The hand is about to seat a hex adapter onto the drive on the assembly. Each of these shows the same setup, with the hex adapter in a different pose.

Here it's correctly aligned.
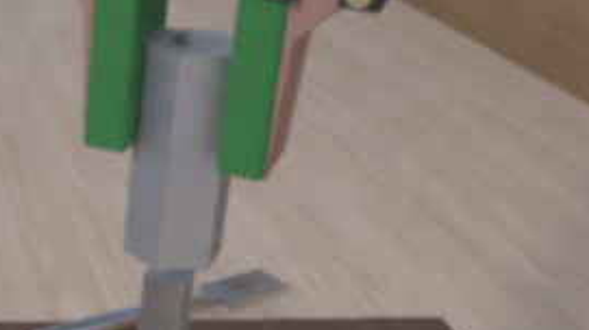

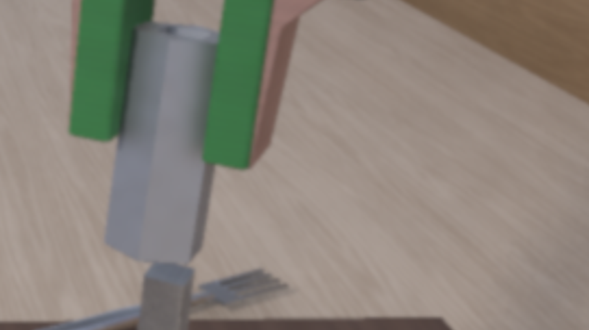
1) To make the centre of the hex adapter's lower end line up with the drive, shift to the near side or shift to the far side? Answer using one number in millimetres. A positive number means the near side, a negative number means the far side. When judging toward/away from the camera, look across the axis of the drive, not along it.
-2
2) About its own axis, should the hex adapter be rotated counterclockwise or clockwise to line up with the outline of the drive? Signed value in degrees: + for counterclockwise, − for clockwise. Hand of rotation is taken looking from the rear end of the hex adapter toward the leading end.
0
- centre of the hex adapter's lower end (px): (153, 246)

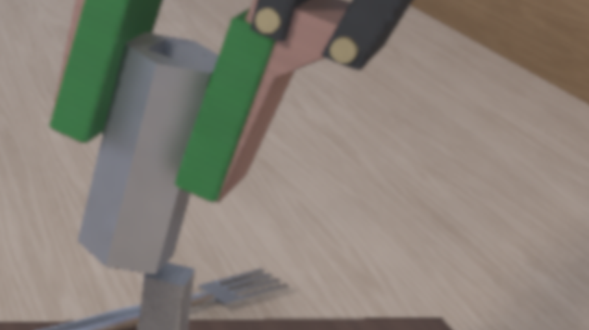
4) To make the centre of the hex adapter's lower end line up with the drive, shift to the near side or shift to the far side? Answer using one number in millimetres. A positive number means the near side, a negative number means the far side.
3
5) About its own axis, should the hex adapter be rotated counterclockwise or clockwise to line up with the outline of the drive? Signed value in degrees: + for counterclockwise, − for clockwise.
4
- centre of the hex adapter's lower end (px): (125, 249)
